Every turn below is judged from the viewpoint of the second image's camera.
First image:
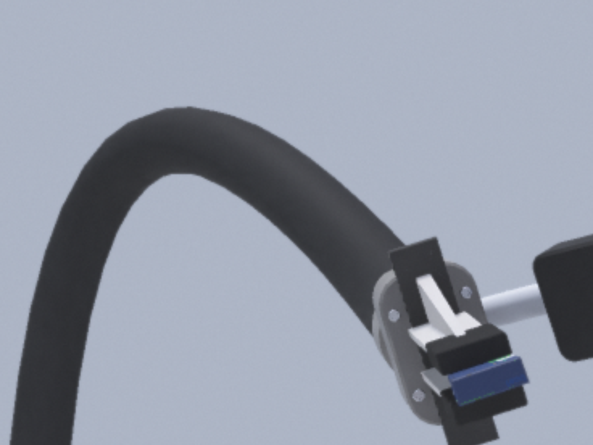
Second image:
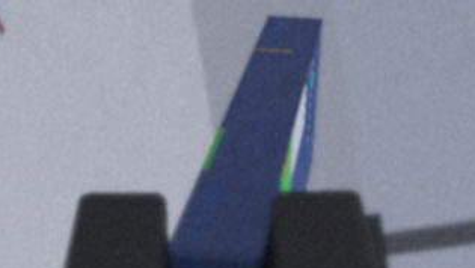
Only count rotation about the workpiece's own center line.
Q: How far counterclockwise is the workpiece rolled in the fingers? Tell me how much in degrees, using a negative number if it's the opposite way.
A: -2
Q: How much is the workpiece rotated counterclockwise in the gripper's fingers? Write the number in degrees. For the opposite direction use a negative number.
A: -2
